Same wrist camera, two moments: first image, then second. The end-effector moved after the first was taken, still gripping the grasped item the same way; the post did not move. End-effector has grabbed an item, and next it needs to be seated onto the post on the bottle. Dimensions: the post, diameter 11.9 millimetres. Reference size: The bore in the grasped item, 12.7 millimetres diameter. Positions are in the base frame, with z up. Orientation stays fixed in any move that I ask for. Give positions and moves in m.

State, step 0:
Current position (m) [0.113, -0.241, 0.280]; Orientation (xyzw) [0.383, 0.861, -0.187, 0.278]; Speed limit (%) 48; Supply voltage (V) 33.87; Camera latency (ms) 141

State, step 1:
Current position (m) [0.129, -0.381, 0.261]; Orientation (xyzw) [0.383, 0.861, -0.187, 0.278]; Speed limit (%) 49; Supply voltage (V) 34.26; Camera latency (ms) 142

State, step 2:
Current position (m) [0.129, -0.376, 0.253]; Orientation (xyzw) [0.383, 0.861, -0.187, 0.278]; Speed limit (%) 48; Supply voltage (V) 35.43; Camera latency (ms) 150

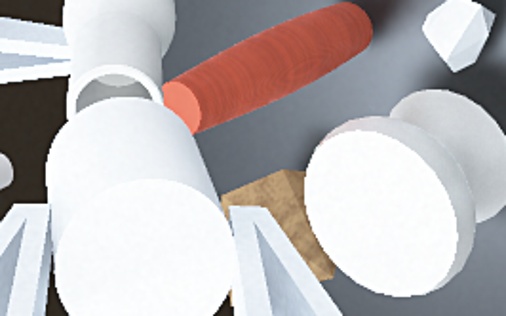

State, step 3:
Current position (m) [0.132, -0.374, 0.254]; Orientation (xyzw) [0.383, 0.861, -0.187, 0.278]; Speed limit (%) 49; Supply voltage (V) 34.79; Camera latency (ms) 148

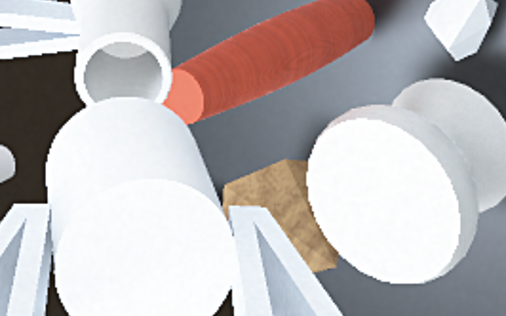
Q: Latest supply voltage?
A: 34.79 V

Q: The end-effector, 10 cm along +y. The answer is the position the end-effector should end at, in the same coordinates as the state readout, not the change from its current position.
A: [0.132, -0.274, 0.254]

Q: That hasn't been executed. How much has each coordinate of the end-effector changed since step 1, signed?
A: [0.003, 0.007, -0.007]
